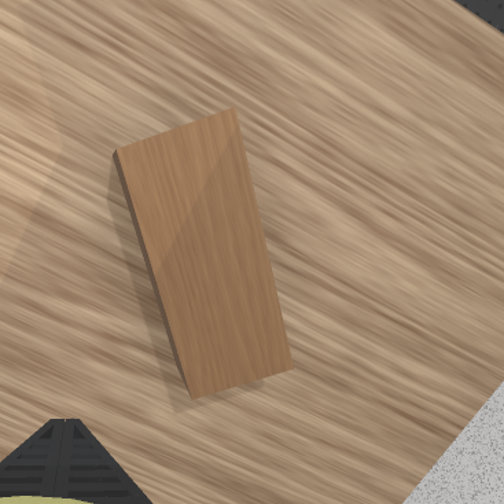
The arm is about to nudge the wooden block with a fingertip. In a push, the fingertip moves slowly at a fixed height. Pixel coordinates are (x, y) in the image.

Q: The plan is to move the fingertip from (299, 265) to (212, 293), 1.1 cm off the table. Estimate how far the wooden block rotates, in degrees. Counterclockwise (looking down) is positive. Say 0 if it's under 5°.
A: -31
